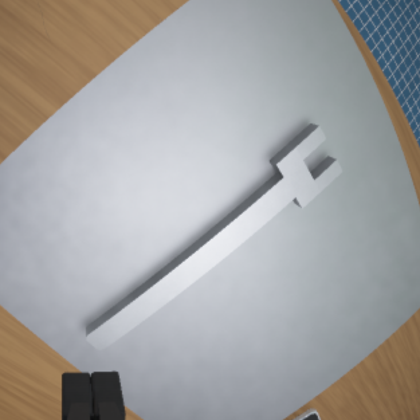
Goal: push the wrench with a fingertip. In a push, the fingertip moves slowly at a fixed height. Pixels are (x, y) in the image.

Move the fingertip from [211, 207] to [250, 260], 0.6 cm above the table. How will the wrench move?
It slides, and turns clockwise by about 20° (seen from above).
